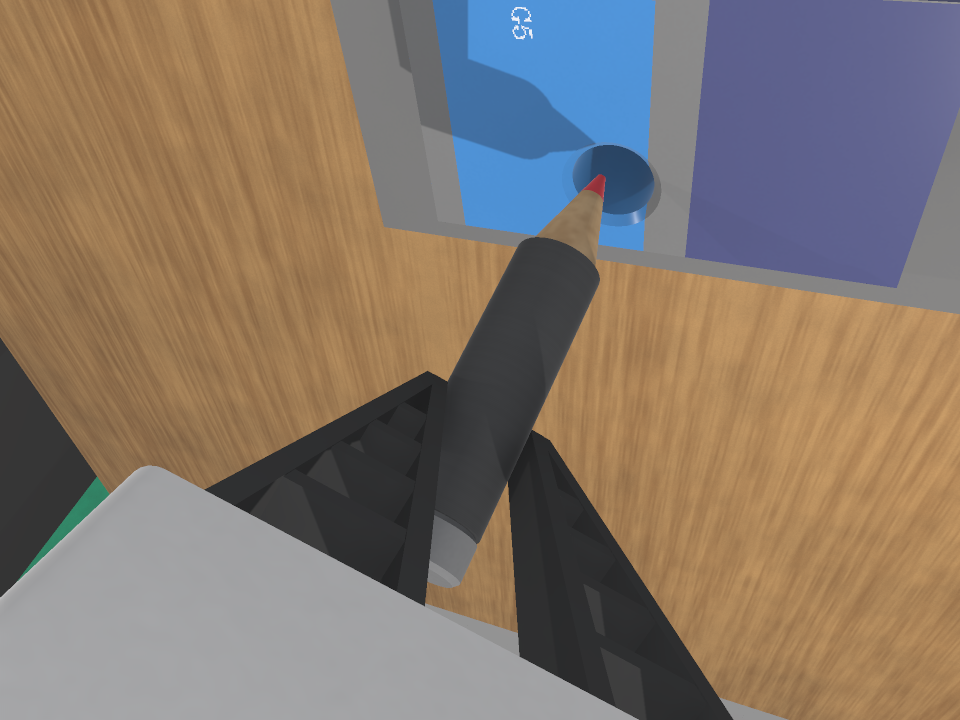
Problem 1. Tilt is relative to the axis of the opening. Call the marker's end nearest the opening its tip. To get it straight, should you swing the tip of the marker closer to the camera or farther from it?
farther
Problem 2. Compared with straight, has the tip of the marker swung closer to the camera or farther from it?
closer
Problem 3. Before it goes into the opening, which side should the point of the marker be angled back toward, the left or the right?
It should be angled back toward the left.
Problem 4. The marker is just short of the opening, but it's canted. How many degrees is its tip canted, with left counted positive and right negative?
-2.6°
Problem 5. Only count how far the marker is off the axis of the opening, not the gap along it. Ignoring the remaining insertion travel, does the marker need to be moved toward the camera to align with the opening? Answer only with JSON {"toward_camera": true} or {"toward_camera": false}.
{"toward_camera": false}
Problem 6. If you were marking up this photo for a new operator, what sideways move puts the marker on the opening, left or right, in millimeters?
Right, 2 mm
